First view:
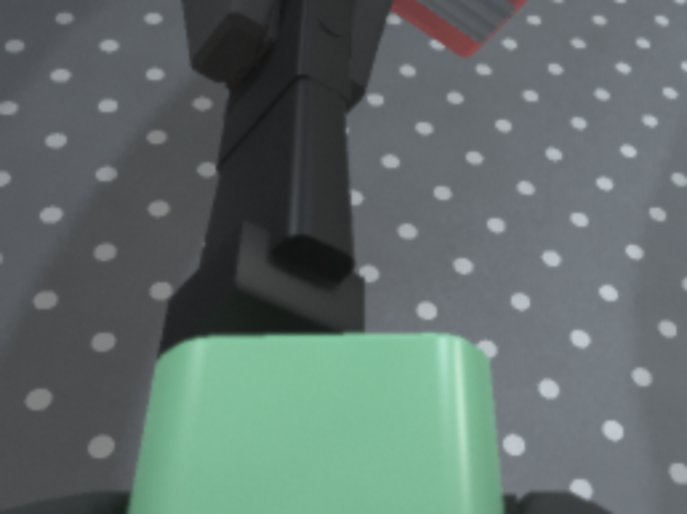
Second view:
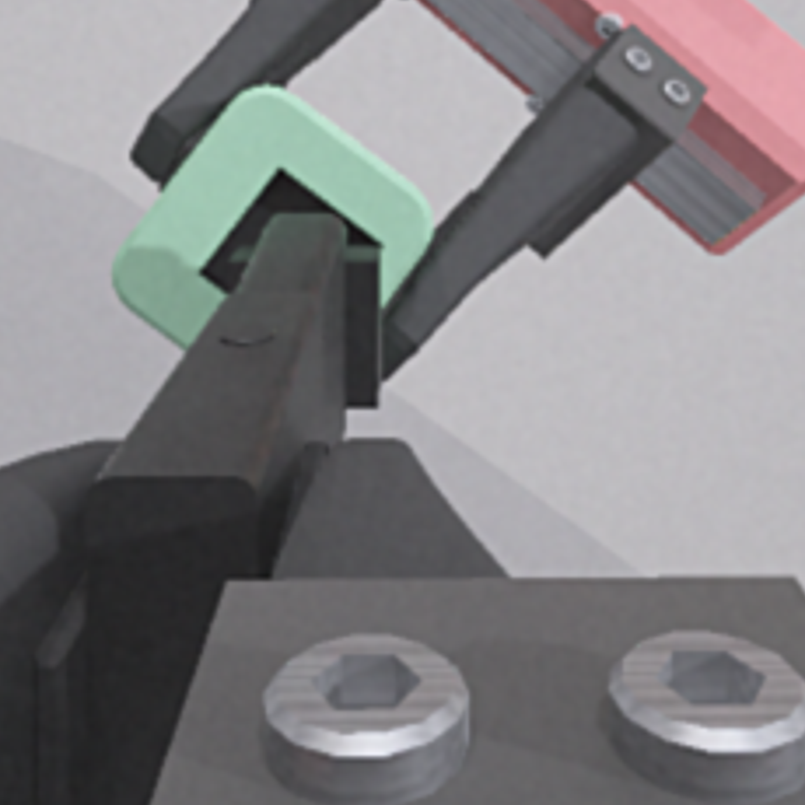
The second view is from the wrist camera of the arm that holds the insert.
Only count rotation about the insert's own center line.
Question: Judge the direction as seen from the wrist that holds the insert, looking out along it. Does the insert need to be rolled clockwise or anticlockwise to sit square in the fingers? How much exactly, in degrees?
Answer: 0 degrees
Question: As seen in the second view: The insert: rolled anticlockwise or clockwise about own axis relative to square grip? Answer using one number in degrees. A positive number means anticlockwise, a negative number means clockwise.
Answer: 0
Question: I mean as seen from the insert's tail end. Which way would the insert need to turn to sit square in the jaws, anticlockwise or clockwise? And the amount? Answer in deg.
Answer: 0 degrees
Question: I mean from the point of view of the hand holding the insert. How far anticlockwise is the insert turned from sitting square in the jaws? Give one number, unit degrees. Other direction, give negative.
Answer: 0
